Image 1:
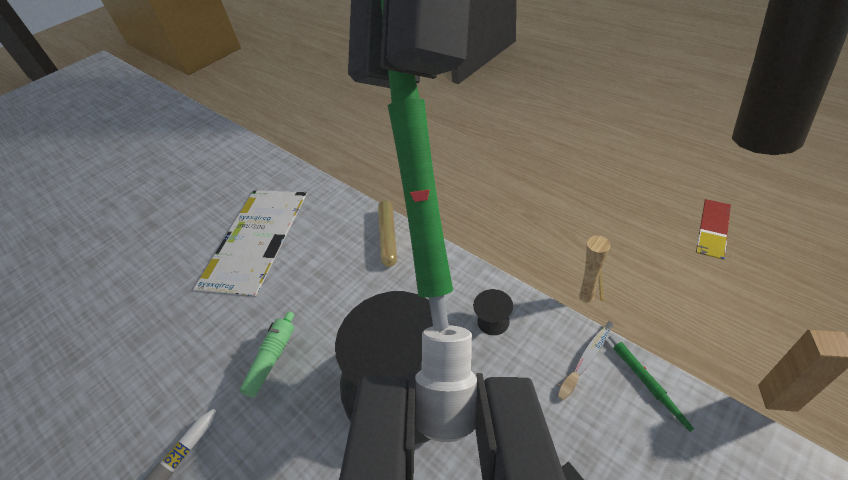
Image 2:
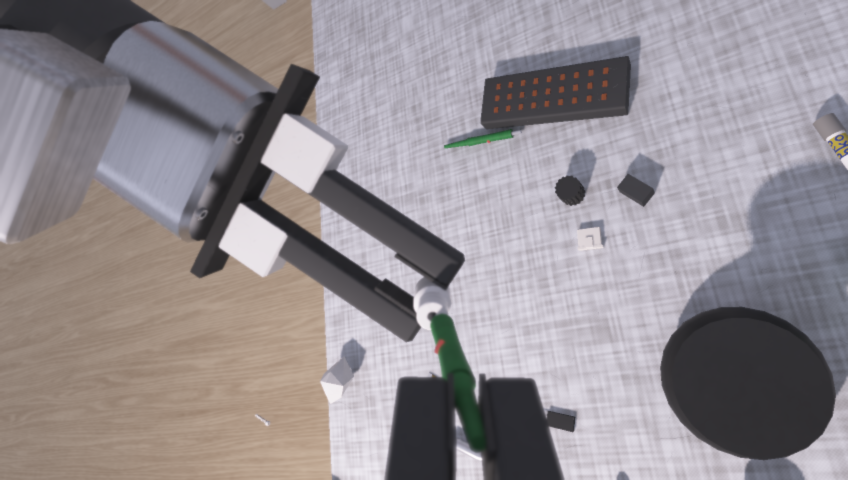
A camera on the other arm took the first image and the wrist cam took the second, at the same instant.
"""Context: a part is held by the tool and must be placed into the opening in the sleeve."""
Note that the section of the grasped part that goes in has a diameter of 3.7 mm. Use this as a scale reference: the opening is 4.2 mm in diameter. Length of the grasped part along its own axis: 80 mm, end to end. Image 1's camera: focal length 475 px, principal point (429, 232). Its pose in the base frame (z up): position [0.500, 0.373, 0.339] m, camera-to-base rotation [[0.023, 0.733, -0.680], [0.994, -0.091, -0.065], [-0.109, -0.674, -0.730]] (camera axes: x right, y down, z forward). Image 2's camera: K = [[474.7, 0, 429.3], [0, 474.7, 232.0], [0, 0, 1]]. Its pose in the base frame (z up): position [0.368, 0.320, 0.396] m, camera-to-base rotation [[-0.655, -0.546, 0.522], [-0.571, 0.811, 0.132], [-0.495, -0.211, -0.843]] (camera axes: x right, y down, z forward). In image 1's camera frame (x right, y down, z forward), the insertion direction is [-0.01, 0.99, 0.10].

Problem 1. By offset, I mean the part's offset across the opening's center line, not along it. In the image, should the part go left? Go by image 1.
No
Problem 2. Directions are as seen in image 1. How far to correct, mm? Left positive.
-1 mm
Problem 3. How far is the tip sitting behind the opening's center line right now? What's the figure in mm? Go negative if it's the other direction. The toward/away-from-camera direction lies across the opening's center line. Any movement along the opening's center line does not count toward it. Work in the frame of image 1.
2
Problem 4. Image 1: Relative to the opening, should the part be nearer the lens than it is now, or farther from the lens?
Nearer
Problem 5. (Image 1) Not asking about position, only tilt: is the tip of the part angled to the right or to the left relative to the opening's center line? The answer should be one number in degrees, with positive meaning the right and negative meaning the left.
10
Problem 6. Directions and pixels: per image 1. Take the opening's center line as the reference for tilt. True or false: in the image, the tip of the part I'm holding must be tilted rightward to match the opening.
False
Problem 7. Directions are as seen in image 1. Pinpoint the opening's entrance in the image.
(446, 332)
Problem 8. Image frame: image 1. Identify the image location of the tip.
(441, 327)
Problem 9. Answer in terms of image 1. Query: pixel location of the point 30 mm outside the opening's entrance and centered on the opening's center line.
(449, 204)
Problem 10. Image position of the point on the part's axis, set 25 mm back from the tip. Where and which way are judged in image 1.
(425, 225)
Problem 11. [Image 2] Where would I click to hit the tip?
(439, 317)
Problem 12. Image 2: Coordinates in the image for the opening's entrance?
(432, 316)
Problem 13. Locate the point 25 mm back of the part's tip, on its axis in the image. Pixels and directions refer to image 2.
(447, 342)
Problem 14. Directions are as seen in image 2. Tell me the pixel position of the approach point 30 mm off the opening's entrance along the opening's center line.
(433, 361)
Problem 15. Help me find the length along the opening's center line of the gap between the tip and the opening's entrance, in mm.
0 mm
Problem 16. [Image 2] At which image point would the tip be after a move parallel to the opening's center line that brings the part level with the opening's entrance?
(439, 316)
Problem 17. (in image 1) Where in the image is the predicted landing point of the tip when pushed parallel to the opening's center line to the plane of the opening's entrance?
(441, 329)
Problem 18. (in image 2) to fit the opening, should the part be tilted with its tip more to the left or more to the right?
right
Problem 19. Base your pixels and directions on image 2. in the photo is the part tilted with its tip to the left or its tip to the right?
left
